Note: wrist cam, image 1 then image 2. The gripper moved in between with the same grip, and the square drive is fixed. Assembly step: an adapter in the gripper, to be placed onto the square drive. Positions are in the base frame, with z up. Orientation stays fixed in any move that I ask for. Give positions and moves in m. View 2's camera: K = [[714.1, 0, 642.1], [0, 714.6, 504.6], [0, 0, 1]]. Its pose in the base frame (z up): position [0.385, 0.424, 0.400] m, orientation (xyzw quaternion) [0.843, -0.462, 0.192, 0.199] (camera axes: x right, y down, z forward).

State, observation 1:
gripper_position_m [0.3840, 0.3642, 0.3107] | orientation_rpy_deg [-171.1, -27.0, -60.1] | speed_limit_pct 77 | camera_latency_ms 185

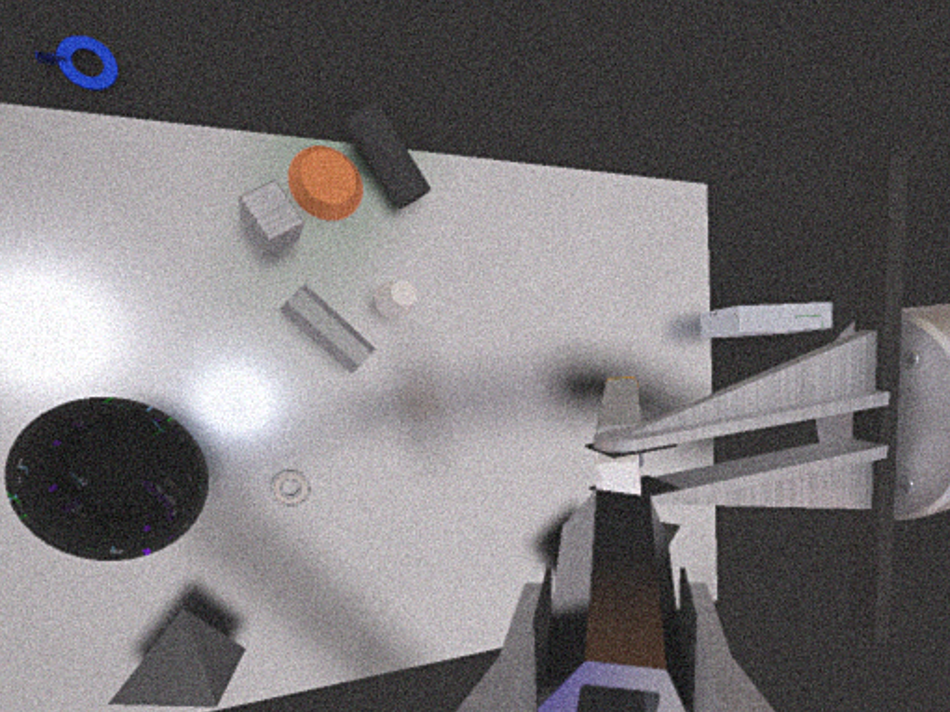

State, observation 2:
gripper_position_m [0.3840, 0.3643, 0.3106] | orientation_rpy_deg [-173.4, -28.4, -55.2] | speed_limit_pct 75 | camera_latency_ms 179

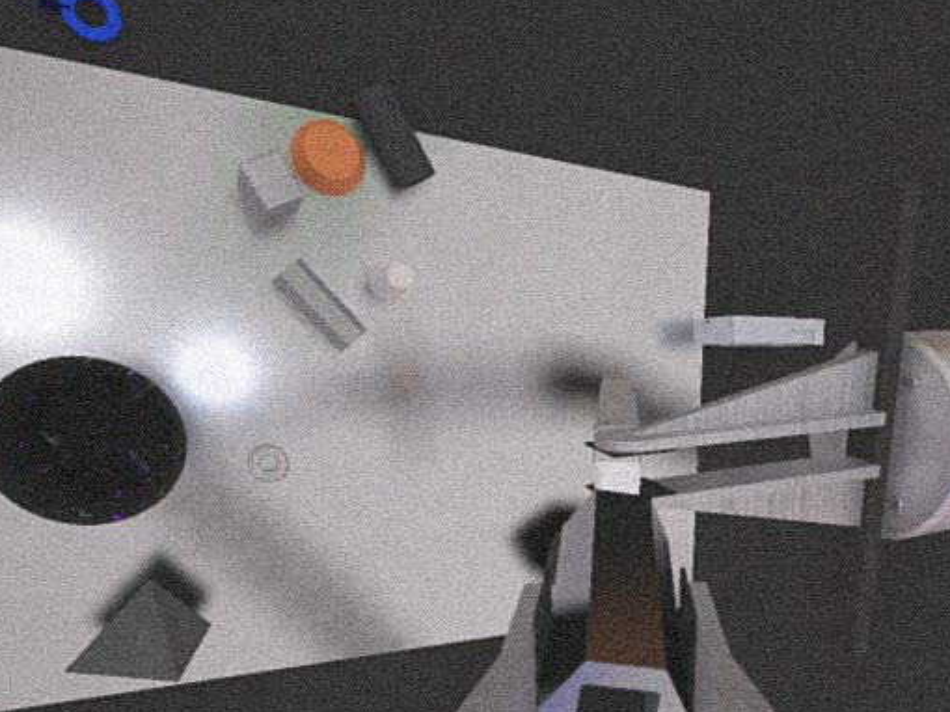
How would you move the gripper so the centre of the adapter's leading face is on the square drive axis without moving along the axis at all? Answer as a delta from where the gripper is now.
[0.0020, 0.0013, 0.0003]
